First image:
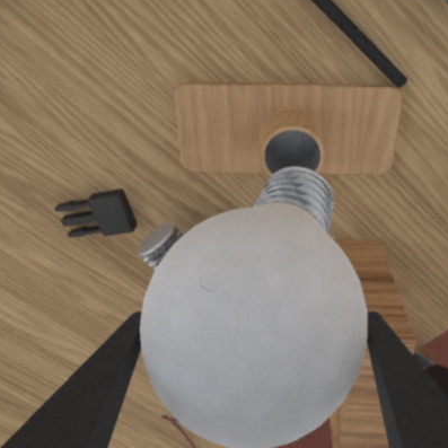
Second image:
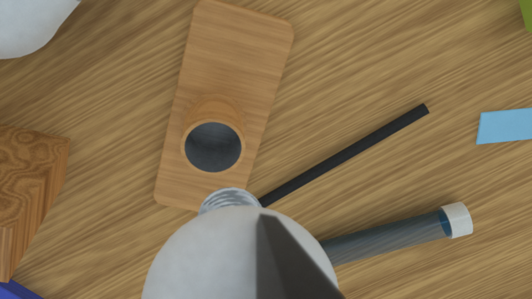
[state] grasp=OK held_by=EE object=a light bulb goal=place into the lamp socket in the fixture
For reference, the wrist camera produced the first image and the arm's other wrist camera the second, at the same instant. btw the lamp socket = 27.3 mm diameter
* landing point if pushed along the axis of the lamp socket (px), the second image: (228, 152)
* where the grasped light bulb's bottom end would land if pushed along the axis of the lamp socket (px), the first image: (294, 142)
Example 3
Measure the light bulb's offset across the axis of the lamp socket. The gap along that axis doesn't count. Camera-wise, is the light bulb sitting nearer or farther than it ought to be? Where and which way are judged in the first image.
nearer
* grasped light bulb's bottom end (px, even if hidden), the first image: (298, 196)
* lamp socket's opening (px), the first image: (292, 156)
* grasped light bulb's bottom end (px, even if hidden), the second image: (230, 217)
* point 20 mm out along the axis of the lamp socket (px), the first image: (293, 174)
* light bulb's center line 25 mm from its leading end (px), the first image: (284, 237)
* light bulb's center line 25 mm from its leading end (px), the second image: (234, 247)
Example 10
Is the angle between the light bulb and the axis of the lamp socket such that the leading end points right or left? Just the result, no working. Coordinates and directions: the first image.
right
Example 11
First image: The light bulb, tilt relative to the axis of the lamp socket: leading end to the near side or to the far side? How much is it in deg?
0°
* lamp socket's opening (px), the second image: (213, 148)
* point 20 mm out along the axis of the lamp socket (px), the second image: (212, 168)
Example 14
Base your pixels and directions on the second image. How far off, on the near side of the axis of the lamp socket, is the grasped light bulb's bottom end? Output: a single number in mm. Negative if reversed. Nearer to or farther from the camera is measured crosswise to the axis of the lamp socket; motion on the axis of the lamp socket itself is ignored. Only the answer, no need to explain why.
-2.6
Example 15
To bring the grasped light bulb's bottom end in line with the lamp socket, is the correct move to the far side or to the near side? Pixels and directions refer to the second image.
near side
